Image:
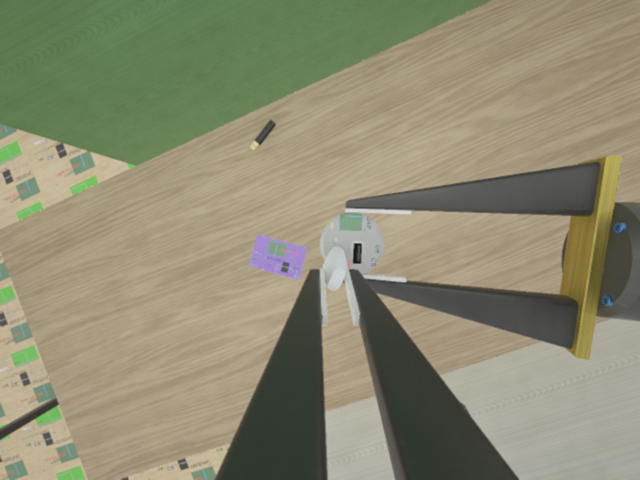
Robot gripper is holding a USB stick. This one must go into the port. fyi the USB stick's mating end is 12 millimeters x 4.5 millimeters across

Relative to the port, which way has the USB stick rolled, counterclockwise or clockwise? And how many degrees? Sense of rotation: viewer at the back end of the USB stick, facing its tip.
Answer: clockwise, 22 deg

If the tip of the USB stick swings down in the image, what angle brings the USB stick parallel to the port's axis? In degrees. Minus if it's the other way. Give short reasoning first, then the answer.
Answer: Tip at [332, 251]
30 mm back along its center line: [335, 274]
If it were straight, that would be at [327, 261]
The difference has a component of 14.0 px down in the image
At about 2.01 px/mm, that's 14.0 / 2.01 = 7.0 mm
Its back end leans asin(7.0 / 30) = 13° that way, so its tip points up in the image
=> 13

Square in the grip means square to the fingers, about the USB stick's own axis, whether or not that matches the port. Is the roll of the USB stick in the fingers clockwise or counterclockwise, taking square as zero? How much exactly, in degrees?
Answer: clockwise, 22 deg

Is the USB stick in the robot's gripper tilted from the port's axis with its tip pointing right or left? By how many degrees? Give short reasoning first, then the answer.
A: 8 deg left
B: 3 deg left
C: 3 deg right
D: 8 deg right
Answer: Tip at [332, 251]
30 mm back along its center line: [335, 274]
If it were straight, that would be at [327, 261]
The difference has a component of 8.2 px right
At about 2.05 px/mm, that's 8.2 / 2.05 = 4.0 mm
Its back end leans asin(4.0 / 30) = 8° that way, so its tip points left
=> A

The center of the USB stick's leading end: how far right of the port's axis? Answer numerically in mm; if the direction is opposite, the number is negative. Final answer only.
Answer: -14.8
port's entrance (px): [357, 253]
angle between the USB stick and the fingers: 0 deg

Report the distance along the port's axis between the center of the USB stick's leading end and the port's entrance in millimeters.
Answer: Unclear when looking along the axis: roughly 0 to 9 mm. A look from the side would settle it.
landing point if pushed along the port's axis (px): [332, 250]
